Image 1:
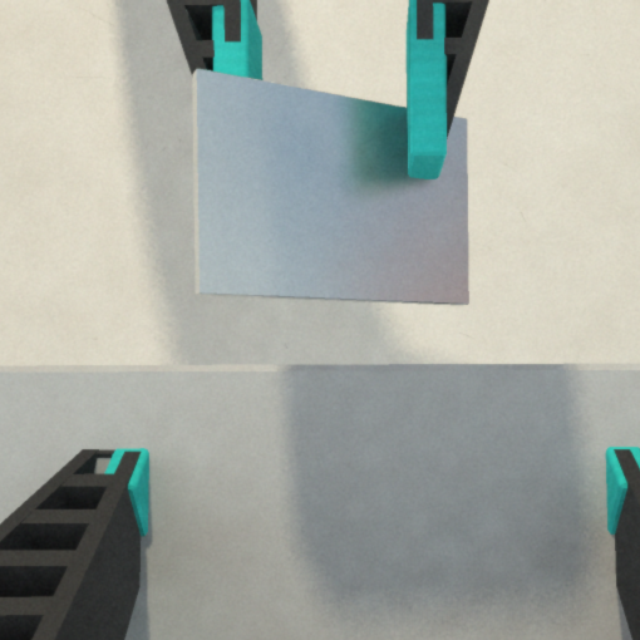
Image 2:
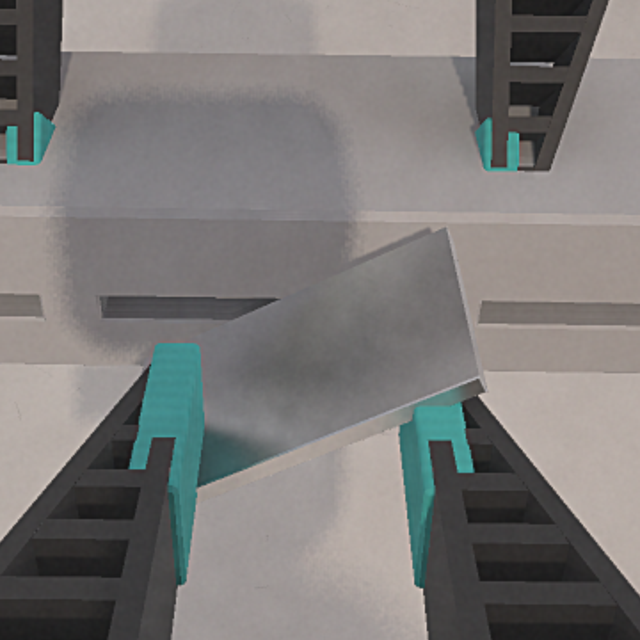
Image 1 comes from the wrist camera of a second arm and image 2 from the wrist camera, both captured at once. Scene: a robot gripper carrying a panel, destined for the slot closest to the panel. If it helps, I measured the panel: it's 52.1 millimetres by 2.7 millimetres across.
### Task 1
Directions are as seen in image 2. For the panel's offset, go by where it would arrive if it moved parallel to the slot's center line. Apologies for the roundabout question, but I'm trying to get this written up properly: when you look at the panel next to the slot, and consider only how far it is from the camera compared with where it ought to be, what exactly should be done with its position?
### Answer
Move it farther from the camera
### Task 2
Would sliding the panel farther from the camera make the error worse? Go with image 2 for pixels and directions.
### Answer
No
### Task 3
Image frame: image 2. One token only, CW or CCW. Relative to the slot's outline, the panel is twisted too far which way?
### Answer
CCW
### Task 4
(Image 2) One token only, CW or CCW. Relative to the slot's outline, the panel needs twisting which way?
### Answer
CW
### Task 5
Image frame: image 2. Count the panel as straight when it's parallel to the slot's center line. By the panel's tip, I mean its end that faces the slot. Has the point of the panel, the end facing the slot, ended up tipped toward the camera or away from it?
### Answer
Away from it
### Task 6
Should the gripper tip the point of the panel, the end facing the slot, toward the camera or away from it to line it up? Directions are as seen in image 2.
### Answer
Toward the camera
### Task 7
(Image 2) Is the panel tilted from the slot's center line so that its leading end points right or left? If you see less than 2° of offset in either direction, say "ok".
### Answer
ok
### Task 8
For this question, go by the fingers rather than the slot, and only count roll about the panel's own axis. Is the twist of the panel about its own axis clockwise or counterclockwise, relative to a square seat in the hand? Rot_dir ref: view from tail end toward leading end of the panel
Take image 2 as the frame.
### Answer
Counterclockwise
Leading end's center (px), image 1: [344, 300]
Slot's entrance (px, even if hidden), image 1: [377, 372]
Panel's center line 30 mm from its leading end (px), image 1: [342, 130]
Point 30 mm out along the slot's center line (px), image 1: [376, 219]
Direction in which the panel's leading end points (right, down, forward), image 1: [0.01, 1.00, 0.01]
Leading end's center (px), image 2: [293, 301]
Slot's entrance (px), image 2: [260, 311]
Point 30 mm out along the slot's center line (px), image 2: [250, 438]
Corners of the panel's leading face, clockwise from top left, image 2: [144, 357], [446, 225], [453, 240], [153, 369]
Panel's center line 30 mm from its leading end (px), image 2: [289, 429]
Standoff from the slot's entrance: 12.0 mm
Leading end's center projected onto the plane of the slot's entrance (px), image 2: [294, 255]
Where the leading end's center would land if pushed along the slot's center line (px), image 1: [344, 367]
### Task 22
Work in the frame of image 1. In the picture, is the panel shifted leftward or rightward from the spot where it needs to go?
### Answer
It's shifted leftward.
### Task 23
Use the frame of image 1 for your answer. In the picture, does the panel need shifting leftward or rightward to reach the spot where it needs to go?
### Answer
It needs shifting rightward.
